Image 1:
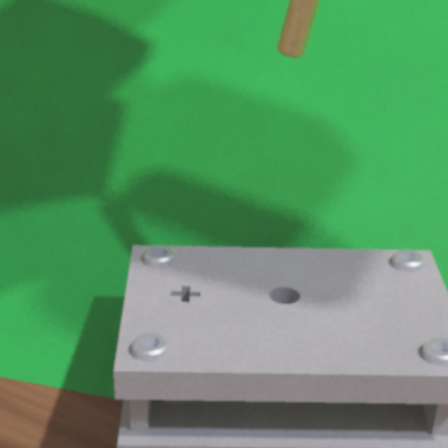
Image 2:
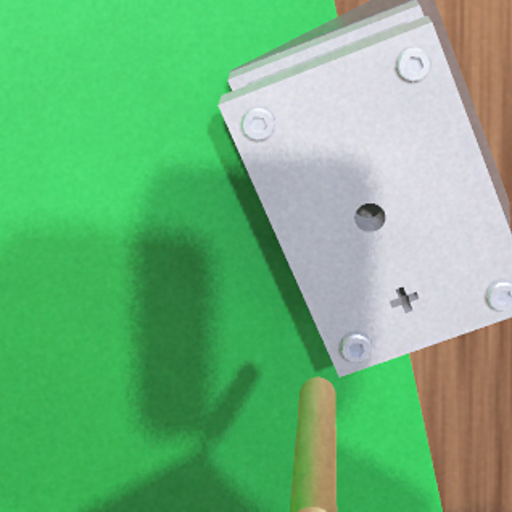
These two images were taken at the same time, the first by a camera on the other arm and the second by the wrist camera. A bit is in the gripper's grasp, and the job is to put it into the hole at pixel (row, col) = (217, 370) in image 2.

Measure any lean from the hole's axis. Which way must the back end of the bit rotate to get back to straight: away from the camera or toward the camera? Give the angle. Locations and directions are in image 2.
Away from the camera, 12°

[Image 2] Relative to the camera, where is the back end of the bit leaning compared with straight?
Toward the camera

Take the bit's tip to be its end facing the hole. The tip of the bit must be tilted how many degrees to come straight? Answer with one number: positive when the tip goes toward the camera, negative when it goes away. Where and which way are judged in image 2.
+12°

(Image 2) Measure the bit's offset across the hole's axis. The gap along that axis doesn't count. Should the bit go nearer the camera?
Yes

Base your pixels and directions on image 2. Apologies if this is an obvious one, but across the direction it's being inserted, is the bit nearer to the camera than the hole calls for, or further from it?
further

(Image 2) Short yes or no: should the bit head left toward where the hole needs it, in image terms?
No
